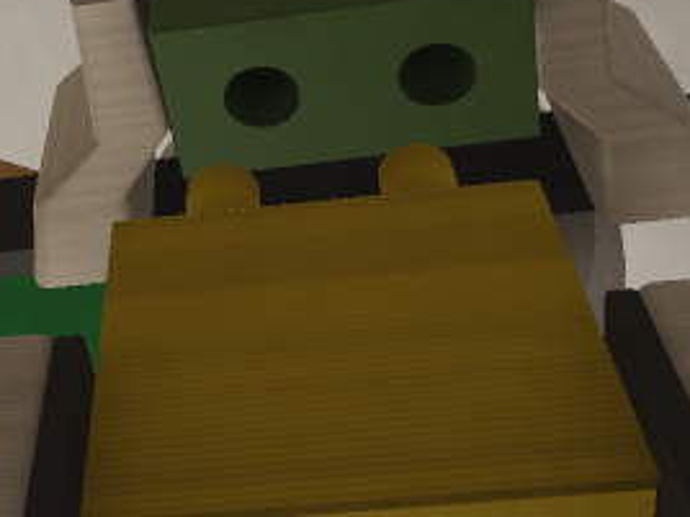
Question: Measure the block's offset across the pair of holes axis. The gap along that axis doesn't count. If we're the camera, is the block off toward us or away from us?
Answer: away from us

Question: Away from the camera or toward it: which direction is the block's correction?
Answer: Toward the camera.

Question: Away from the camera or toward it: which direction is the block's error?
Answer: Away from the camera.

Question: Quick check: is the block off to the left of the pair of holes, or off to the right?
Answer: It's off to the left.

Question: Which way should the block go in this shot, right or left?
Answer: It should go right.

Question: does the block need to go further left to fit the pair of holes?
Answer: no

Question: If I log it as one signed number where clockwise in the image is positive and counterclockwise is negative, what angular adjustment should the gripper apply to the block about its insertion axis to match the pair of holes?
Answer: -2°
